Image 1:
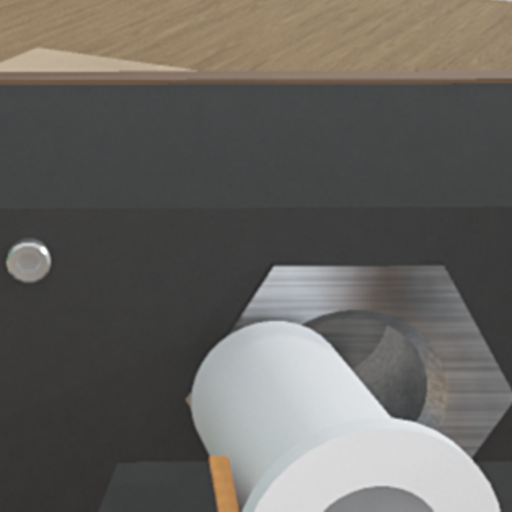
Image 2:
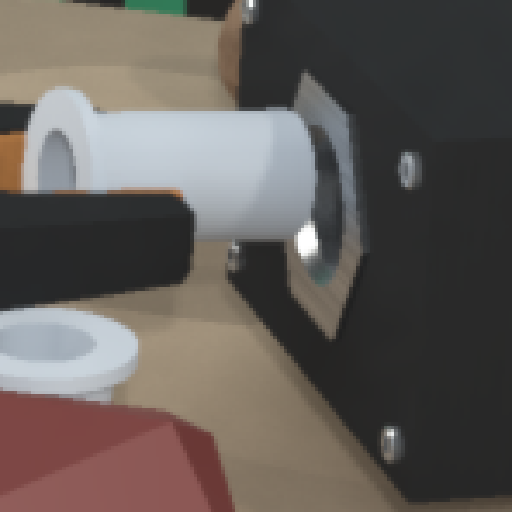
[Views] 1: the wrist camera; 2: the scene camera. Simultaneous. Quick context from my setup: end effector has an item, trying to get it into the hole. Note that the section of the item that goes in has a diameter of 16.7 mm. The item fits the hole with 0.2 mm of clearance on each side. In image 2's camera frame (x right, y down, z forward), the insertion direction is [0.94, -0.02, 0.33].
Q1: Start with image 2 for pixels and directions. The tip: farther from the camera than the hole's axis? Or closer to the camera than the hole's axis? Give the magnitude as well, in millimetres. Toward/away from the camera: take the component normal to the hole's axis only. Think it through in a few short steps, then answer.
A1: Image 2: tip at (286, 174), hole at (318, 205)
Image 1: tip at (269, 396), hole at (351, 398)
Let g be the gap along the axis, d the offset away from image 2's camera, and s the offset downward in image 2
s ≈ -4.1 mm
In image 2 it looks 3.8 mm out along the axis: 0.95 g + 0.31 d = 3.8
In image 1 it looks -7.8 mm across the axis (right is positive): -1.0 d - 0.03 s = -7.8
Solving: g = 1.4 mm, d = 7.9 mm
Answer: Farther, 7.9 mm

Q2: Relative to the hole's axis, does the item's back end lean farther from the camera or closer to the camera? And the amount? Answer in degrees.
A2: Closer, 9 deg

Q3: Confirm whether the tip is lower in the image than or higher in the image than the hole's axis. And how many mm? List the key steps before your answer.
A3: Tip at (286, 174), hole at (318, 205)
Gap along the axis ≈ 1.4 mm
Pushed straight in, it lands at (297, 173)
Its miss has a component of 32.1 px up in the image
Scale that way ≈ 7.86 px/mm
Offset = 32.1 / 7.86 = 4.1 mm
Answer: Higher, 4.1 mm

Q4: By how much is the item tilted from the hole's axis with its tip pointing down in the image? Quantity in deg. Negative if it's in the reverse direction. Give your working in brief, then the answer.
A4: Tip at (286, 174)
30 mm back along its center line: (72, 178)
If it were straight, that would be at (60, 186)
The difference has a component of 6.6 px up in the image
At about 7.98 px/mm, that's 6.6 / 7.98 = 0.8 mm
Its back end leans asin(0.8 / 30) = 2° that way, so its tip points down in the image
Answer: 2

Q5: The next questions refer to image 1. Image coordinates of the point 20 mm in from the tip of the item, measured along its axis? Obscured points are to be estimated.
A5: (328, 486)

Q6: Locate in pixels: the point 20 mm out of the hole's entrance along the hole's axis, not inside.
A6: (392, 504)

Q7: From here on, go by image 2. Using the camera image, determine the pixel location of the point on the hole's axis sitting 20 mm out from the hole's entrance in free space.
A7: (166, 213)

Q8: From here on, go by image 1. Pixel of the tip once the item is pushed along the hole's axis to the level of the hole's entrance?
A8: (267, 390)
